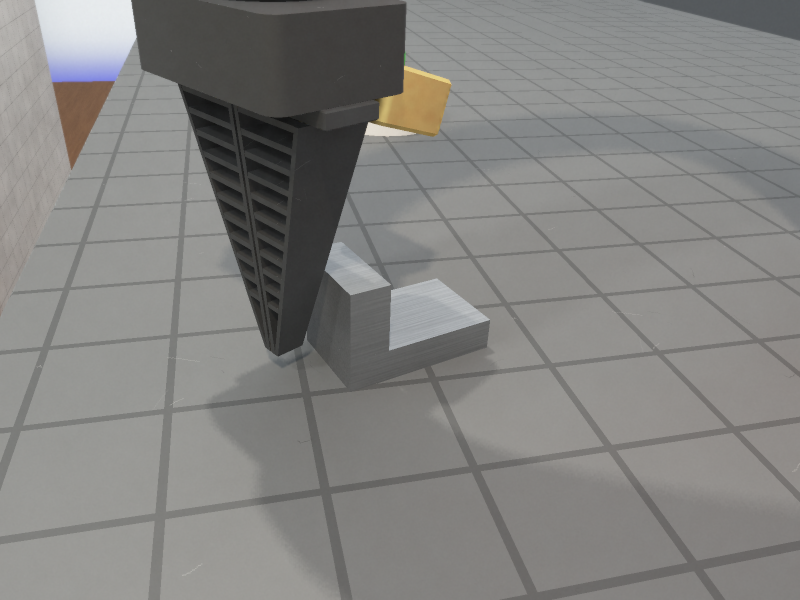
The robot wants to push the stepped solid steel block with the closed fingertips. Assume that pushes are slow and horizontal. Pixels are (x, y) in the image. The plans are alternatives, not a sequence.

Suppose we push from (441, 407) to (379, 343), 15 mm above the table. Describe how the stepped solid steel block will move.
It slides, and turns clockwise by about 20° (seen from above).

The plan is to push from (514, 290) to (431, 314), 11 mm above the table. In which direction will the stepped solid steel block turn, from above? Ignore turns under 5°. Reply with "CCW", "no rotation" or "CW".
no rotation

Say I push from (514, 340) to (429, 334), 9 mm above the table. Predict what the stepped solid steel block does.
It slides, and turns counterclockwise by about 15° (seen from above).

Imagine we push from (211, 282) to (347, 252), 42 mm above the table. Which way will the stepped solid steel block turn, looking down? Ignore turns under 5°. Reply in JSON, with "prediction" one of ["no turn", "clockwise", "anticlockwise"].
{"prediction": "clockwise"}

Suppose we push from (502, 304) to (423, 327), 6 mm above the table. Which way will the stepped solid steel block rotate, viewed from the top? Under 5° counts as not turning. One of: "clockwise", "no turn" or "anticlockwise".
no turn
